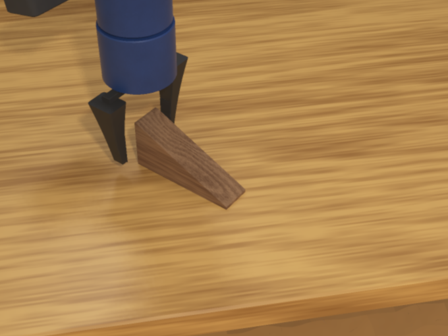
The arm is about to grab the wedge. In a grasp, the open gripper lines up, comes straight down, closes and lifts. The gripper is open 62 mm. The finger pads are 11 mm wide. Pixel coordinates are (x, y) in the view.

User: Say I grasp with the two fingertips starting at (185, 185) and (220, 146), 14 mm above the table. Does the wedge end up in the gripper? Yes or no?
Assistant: Yes
